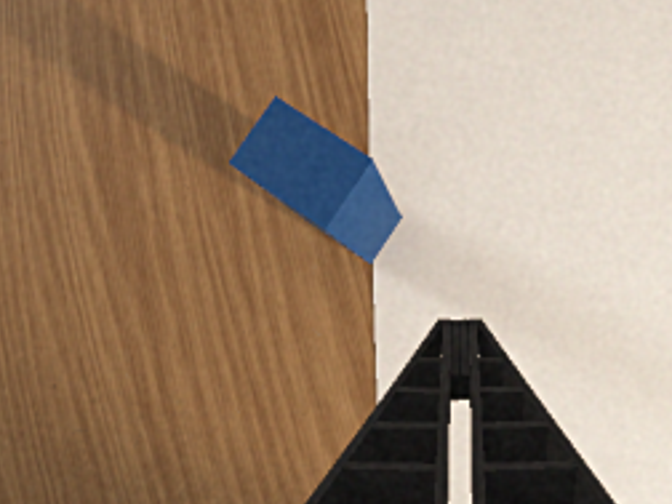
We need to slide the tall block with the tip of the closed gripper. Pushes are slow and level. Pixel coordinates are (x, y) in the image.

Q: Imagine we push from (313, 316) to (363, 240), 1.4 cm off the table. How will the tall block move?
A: It slides, and turns counterclockwise by about 25° (seen from above).
